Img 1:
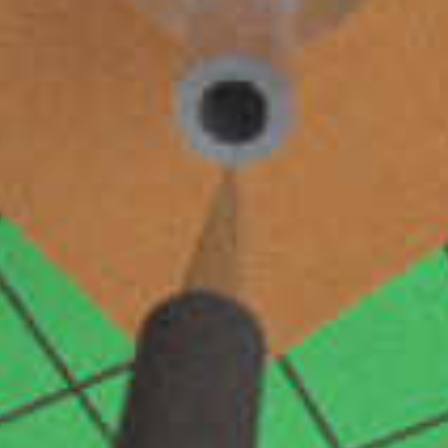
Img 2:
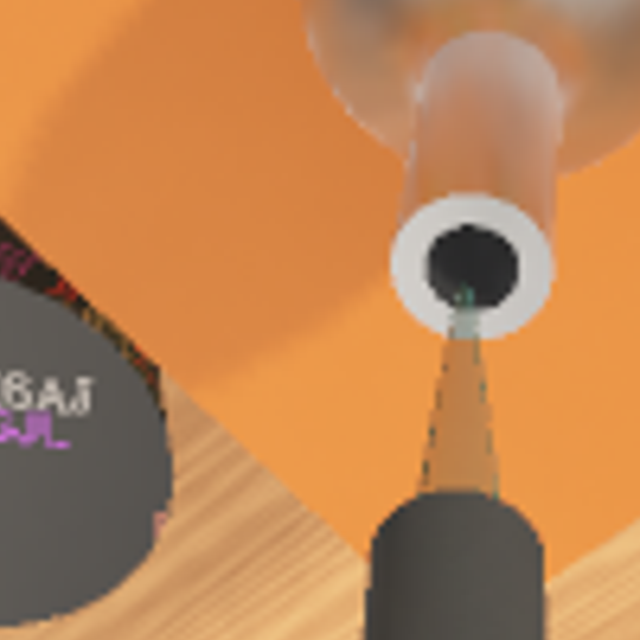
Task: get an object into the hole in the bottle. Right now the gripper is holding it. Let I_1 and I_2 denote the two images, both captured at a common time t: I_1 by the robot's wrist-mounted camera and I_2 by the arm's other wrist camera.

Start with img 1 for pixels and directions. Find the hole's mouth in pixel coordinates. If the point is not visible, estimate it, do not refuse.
(233, 112)
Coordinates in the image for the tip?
(231, 170)
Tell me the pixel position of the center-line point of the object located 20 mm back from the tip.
(214, 273)
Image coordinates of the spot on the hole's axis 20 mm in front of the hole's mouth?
(225, 212)
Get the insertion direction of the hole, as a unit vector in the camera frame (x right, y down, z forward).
[0.00, -0.54, 0.84]
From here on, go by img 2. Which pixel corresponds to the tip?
(464, 293)
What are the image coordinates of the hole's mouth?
(472, 268)
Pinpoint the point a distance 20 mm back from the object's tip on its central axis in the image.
(460, 448)
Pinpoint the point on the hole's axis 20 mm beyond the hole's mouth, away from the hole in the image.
(457, 404)
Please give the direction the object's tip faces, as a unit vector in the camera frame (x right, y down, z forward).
[-0.06, -0.60, 0.80]
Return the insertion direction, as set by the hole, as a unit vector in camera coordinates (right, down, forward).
[-0.03, -0.57, 0.82]
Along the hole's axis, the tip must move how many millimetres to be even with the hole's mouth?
8.0 mm
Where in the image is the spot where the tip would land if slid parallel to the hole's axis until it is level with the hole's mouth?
(470, 243)
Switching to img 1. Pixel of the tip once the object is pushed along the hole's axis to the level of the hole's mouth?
(234, 131)
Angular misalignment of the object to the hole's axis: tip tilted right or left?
Right
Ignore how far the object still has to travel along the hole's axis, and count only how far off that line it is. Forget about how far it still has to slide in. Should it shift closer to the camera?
Yes
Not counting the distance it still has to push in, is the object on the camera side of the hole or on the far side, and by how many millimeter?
On the far side, 2.1 mm.
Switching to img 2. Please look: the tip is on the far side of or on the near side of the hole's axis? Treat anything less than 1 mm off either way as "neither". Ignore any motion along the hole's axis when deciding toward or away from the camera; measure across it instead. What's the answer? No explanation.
Near side
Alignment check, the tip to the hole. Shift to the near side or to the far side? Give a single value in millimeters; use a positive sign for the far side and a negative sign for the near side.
+2.1
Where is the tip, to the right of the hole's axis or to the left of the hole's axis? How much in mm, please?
0.3 mm left
